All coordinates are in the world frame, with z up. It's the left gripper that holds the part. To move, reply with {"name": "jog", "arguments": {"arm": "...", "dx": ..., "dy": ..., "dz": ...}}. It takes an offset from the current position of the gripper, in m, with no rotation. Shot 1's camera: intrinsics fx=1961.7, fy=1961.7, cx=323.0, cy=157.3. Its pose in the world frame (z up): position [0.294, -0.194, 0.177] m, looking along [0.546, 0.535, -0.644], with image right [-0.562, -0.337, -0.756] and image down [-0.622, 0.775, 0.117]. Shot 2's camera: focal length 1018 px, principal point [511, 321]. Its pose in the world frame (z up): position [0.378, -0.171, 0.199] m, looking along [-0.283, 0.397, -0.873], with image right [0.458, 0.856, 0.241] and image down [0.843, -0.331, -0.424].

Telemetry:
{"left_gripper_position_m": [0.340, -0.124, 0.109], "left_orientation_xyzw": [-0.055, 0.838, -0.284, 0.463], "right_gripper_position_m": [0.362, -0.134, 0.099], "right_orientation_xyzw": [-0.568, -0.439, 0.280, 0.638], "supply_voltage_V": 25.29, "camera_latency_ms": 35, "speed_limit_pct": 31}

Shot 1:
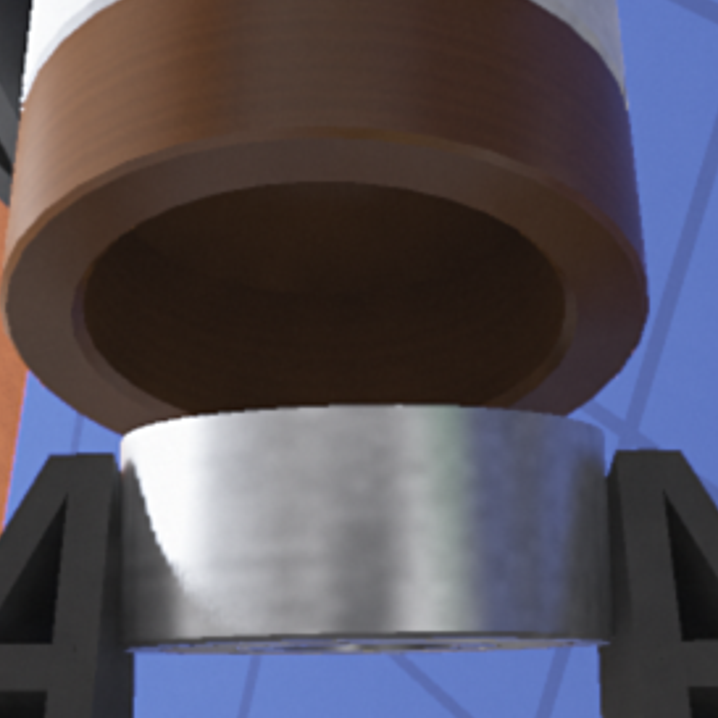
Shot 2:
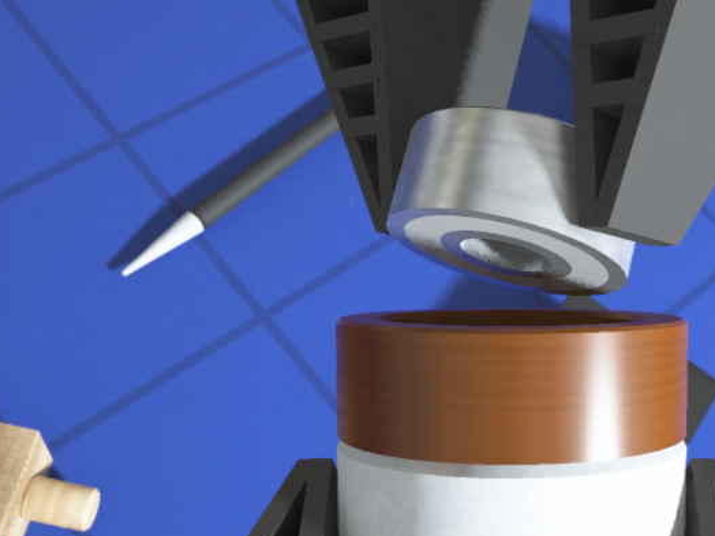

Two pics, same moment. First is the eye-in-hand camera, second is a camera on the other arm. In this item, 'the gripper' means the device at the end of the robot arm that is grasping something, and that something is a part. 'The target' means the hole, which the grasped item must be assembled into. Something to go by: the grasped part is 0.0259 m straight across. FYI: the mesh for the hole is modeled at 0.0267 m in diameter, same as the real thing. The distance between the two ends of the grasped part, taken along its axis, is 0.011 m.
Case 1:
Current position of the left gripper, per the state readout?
[0.340, -0.124, 0.109]

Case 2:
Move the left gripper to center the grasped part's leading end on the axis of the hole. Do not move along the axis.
{"name": "jog", "arguments": {"arm": "left", "dx": 0.001, "dy": -0.001, "dz": 0.002}}
